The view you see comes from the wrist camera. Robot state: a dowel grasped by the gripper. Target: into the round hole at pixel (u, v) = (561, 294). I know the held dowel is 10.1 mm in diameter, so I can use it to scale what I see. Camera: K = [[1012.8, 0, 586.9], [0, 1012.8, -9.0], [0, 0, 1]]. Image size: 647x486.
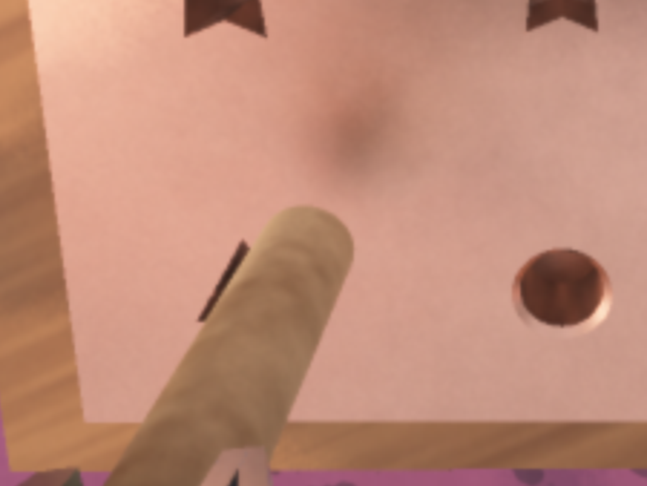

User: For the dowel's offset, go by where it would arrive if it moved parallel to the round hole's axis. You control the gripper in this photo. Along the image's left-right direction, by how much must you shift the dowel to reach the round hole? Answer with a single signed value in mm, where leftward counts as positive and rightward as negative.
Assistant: -30 mm
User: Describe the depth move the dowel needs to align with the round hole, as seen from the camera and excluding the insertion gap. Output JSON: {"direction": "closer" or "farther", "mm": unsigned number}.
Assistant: {"direction": "farther", "mm": 6}
